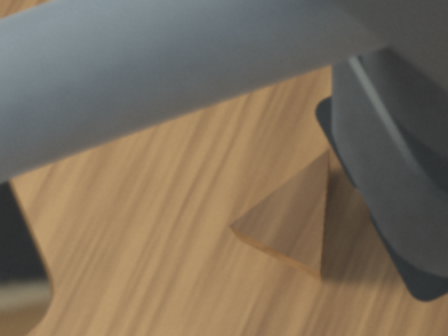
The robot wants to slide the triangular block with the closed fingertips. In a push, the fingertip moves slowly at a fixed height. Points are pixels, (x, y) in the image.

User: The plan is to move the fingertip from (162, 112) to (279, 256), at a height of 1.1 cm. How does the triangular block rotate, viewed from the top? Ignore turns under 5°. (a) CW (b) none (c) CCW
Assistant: c
